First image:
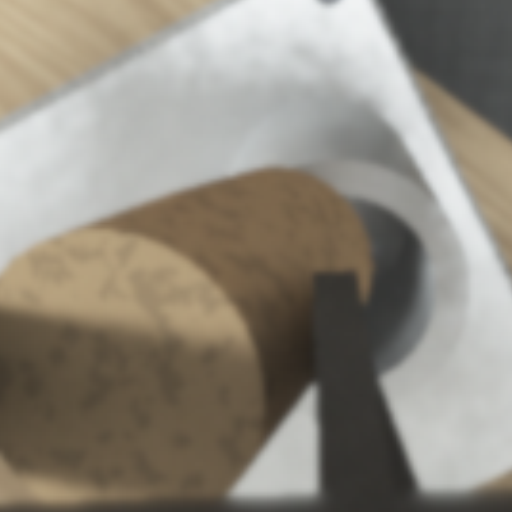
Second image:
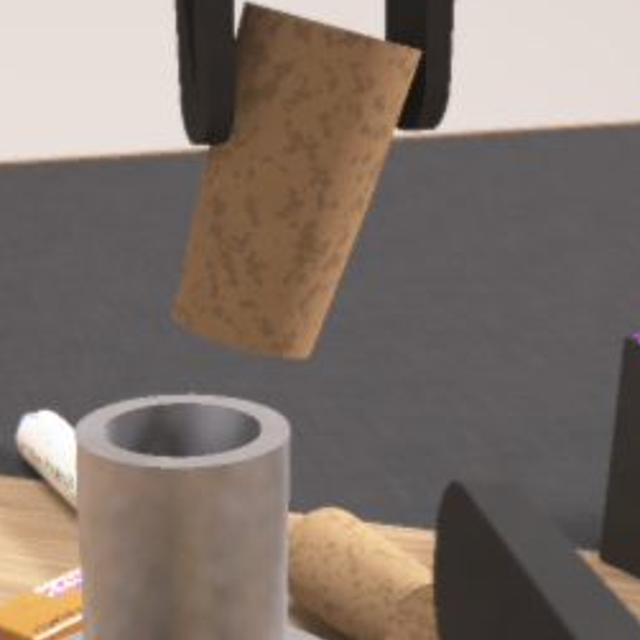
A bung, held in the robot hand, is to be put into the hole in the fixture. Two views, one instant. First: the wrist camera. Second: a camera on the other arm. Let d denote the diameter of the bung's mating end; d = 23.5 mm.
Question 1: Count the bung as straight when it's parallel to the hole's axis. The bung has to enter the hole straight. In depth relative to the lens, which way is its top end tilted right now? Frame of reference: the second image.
Away from the lens
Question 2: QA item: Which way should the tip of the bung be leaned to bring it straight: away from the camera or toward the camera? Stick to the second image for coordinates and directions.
The tip should be leaned 5° away from the camera.
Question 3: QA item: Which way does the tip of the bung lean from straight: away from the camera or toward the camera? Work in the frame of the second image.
The tip leans 5° toward the camera.
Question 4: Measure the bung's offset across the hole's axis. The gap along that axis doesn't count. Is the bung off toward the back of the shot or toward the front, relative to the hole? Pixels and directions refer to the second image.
Toward the front
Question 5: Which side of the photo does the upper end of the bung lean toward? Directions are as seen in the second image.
The right.
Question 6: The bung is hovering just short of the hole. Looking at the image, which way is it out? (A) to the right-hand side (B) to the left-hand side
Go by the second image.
A
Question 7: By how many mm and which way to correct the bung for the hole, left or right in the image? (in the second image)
8.9 mm left
